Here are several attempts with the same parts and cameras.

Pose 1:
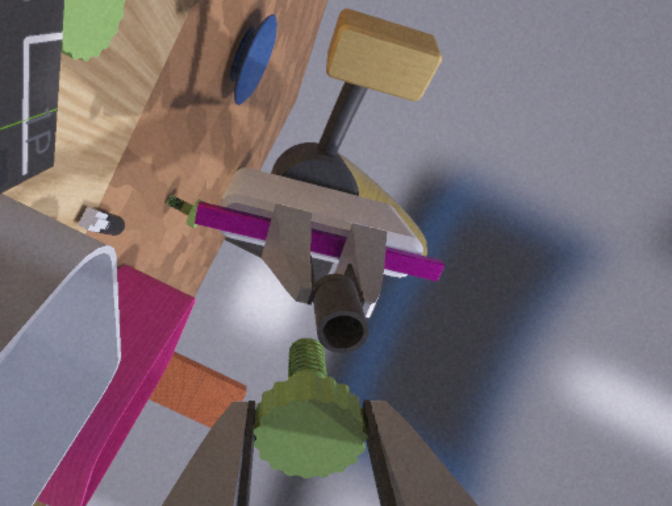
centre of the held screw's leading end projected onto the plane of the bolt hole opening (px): (306, 350)
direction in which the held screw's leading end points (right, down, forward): [0.02, -0.42, 0.91]

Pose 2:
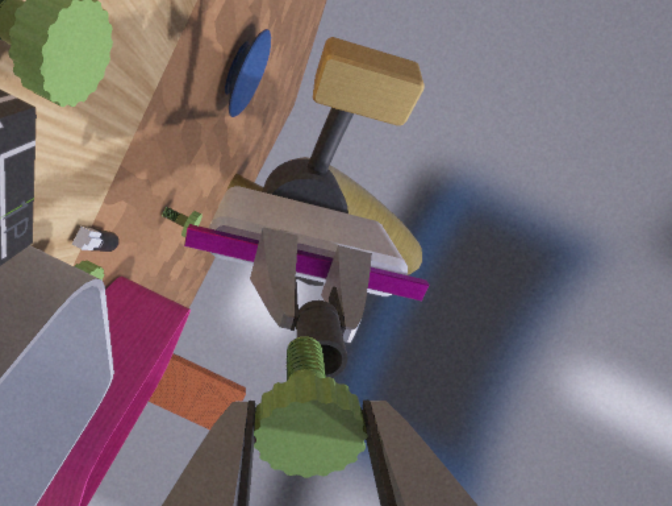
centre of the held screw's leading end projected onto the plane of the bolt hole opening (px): (304, 349)
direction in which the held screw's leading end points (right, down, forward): [0.00, -0.43, 0.90]

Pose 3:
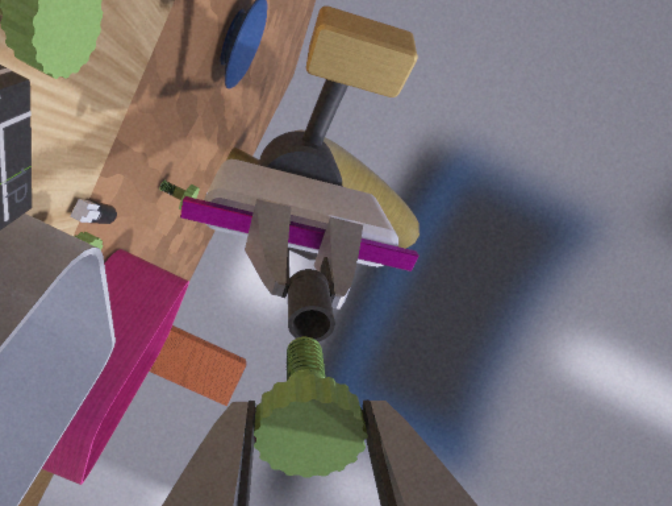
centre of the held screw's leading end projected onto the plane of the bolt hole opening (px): (302, 327)
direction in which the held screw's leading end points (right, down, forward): [0.00, -0.43, 0.90]

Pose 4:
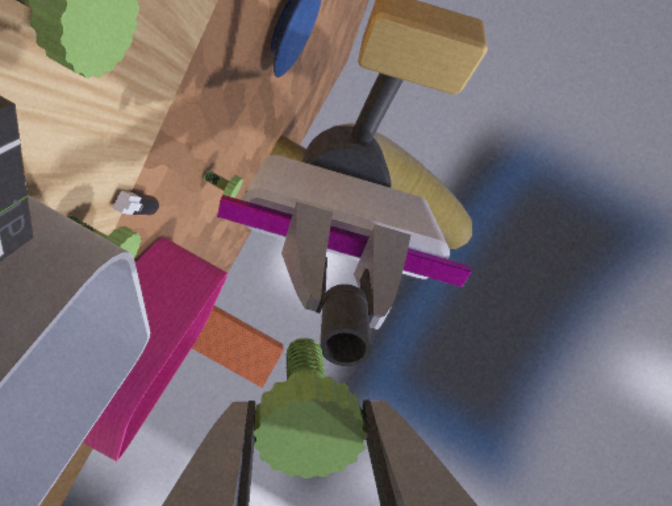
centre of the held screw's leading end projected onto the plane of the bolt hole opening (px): (304, 348)
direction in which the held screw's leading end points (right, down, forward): [0.00, -0.41, 0.91]

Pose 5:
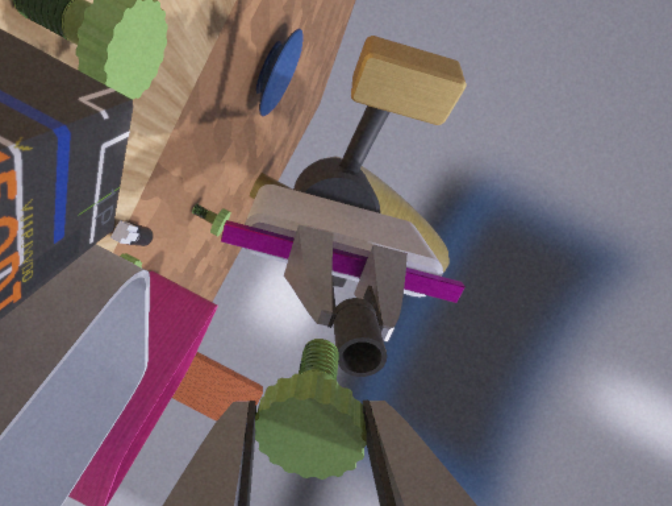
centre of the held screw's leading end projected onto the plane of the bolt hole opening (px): (320, 347)
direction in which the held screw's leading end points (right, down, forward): [0.18, -0.41, 0.90]

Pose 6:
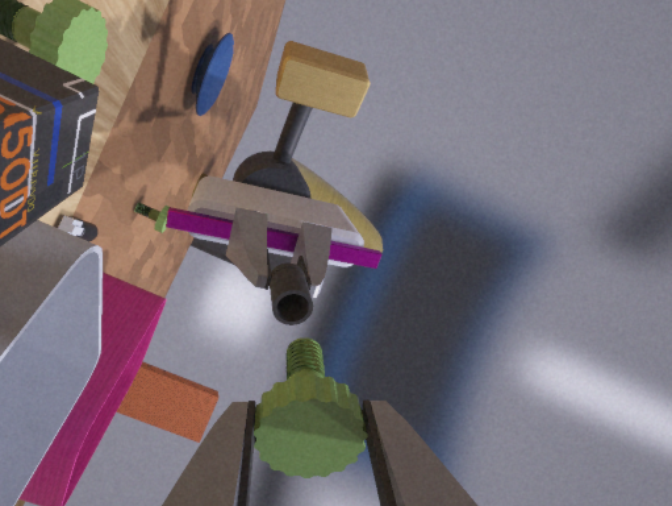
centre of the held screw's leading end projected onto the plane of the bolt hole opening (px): (293, 301)
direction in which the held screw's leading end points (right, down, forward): [0.00, -0.41, 0.91]

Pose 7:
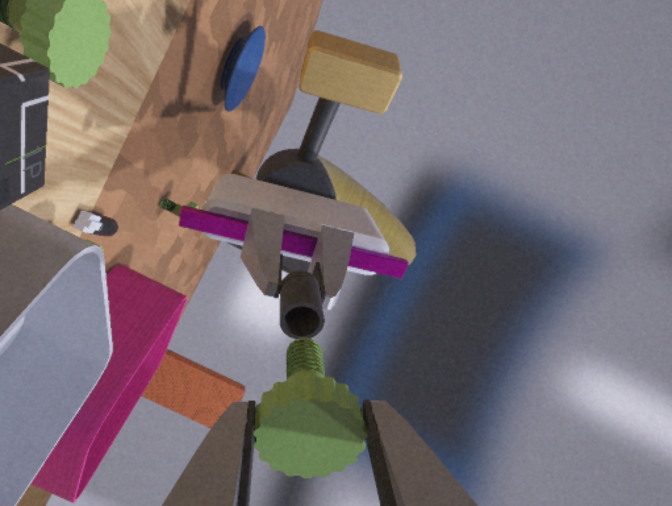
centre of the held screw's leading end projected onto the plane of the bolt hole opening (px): (301, 321)
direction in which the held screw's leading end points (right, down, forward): [0.00, -0.41, 0.91]

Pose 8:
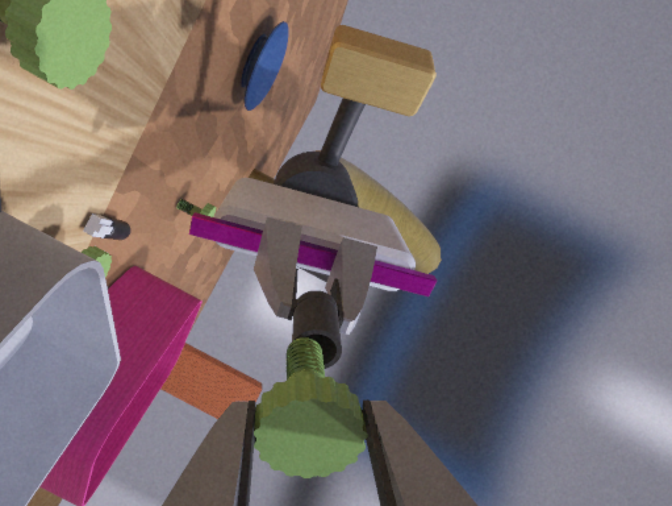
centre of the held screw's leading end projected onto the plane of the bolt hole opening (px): (304, 350)
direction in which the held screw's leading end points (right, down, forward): [0.00, -0.41, 0.91]
